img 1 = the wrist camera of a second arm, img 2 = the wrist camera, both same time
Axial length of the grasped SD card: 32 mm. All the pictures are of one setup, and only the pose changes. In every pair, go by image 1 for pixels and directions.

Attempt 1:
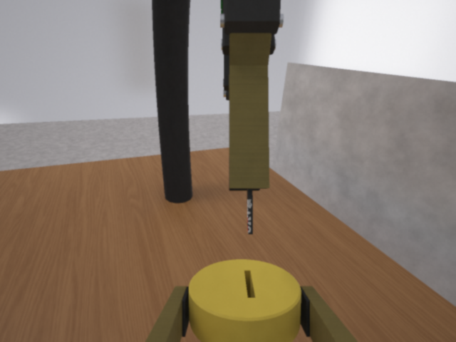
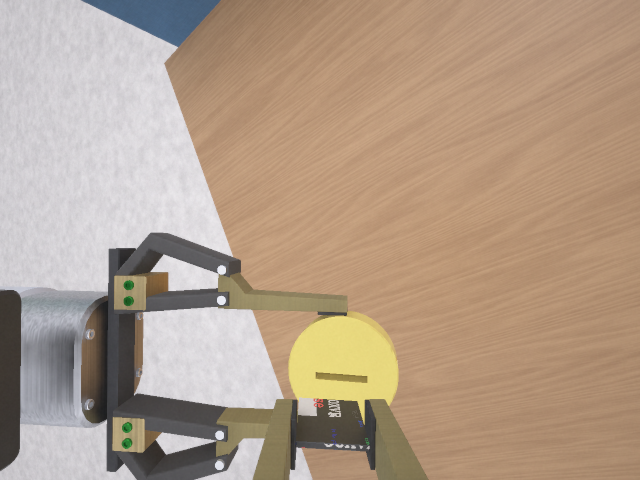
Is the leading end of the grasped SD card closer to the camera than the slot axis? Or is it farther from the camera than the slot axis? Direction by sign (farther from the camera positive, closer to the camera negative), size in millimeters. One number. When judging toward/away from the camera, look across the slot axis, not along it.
-2.4

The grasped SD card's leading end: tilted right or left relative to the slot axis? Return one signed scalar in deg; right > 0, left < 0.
1

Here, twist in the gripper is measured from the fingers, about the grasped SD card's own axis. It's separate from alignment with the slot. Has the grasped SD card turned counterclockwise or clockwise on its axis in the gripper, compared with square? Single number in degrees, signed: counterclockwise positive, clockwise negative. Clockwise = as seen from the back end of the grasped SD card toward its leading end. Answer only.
-3

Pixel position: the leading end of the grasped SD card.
[249, 230]

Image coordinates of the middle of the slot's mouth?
[249, 282]

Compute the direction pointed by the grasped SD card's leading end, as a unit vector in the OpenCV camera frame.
[0.00, 0.99, -0.11]

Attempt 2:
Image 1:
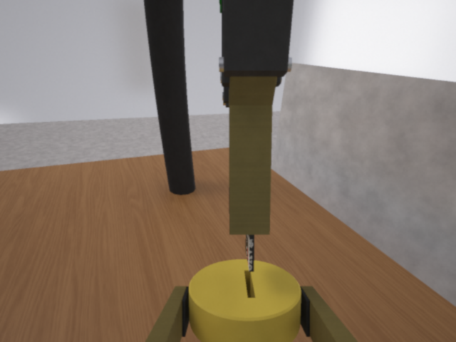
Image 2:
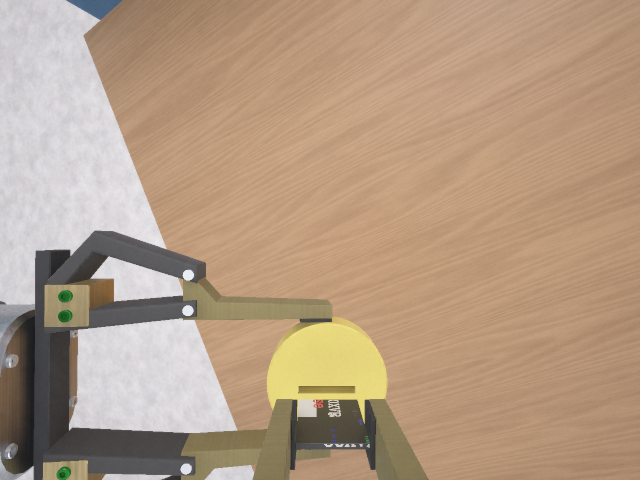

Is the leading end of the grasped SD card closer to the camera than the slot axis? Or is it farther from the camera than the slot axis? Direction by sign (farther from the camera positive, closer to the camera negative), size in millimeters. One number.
0.0

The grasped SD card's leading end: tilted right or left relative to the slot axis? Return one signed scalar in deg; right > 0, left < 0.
0

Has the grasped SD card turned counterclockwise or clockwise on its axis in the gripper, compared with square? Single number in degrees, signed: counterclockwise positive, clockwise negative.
0

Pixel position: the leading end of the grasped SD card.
[249, 260]

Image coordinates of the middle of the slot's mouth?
[249, 282]

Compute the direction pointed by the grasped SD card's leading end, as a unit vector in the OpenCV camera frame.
[0.00, 1.00, 0.09]

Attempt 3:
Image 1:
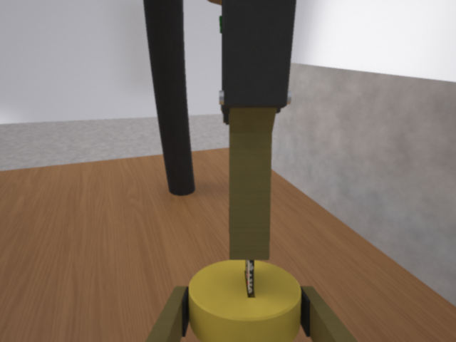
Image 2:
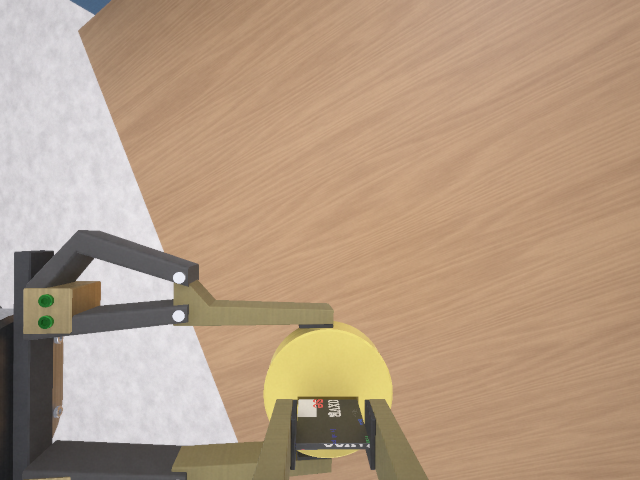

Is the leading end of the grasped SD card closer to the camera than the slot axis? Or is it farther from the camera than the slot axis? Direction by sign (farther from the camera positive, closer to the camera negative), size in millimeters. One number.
0.0

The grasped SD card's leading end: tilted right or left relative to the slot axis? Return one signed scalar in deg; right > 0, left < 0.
0

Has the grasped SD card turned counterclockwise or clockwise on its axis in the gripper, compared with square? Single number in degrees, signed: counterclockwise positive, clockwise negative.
0

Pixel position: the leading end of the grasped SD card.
[249, 280]

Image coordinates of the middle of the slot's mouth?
[249, 282]

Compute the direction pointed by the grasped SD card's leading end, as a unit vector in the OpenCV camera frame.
[0.00, 1.00, 0.09]

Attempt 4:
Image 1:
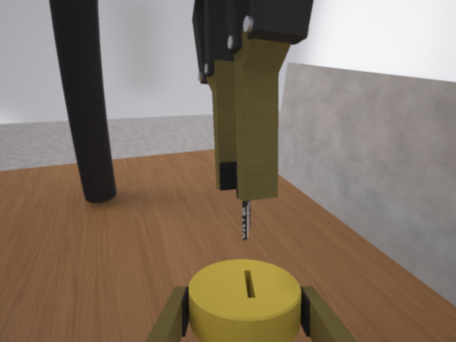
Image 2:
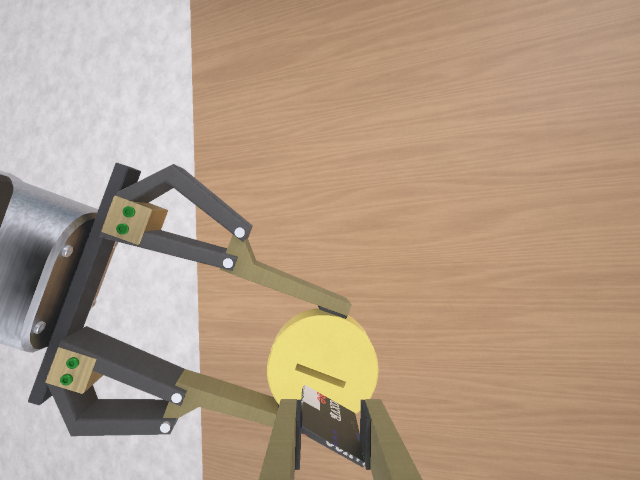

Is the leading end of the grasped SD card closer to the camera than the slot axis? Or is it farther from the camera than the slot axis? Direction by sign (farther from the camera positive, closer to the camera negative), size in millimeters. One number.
2.7

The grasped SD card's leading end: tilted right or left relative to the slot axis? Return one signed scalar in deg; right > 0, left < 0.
1

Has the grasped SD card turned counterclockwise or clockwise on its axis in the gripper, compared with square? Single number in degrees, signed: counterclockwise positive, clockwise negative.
-29

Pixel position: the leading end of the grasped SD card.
[246, 231]

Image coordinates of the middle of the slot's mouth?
[249, 282]

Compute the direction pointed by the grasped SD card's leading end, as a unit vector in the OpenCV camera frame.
[0.01, 1.00, 0.09]

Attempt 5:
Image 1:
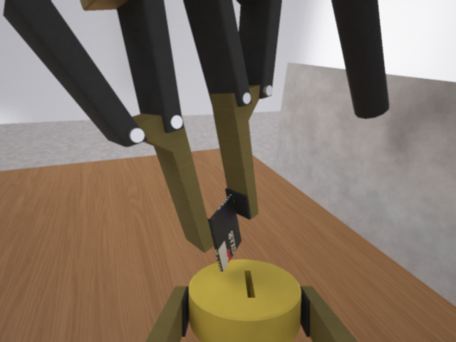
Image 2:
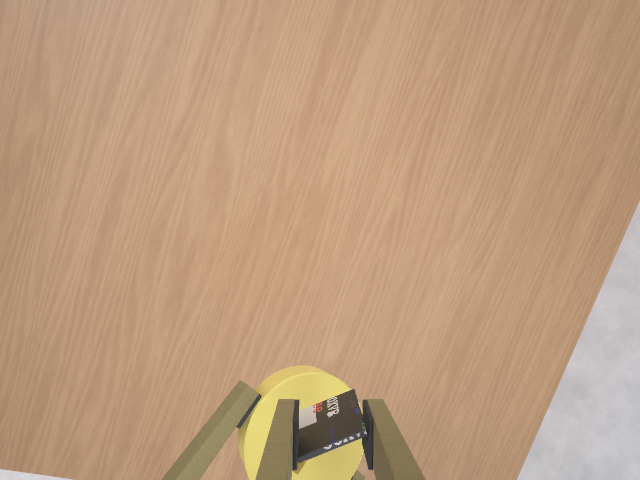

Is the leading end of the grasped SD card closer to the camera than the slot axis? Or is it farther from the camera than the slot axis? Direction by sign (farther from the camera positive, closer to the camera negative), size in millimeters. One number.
16.0

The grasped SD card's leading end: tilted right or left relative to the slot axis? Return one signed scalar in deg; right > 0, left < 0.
9

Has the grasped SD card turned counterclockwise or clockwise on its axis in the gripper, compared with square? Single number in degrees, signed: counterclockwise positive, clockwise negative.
22

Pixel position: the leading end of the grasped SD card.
[231, 255]

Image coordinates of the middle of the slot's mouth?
[249, 282]

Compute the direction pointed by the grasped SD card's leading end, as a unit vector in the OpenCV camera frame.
[0.17, 0.89, 0.41]
